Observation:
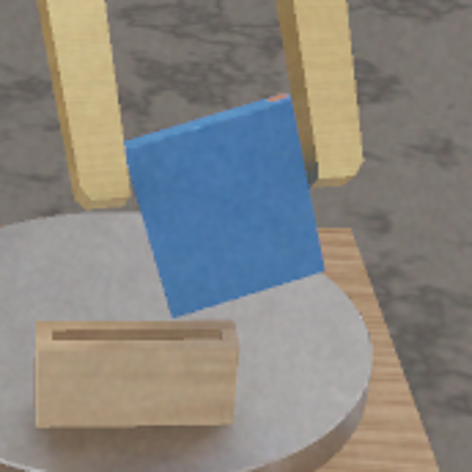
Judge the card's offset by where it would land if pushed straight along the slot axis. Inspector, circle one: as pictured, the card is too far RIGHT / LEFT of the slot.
Right

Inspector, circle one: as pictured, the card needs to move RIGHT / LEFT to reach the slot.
Left

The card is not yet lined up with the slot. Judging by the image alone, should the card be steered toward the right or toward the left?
Toward the left

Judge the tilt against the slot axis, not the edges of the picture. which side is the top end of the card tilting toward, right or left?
left

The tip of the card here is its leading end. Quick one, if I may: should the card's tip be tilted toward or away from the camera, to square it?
Toward

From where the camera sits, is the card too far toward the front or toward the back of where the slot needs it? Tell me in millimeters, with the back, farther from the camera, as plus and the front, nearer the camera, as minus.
+8.3 mm

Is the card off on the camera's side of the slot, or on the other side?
the other side

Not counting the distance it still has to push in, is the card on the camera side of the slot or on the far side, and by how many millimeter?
On the far side, 8.3 mm.

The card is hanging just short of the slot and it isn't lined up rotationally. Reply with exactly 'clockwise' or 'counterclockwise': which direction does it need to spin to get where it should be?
clockwise
